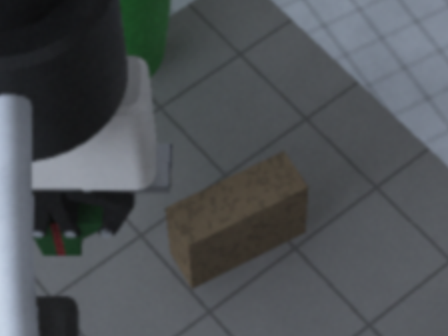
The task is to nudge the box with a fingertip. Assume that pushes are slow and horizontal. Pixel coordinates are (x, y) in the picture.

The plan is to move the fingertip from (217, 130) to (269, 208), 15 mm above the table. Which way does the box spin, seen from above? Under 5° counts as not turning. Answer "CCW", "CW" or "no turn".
CW
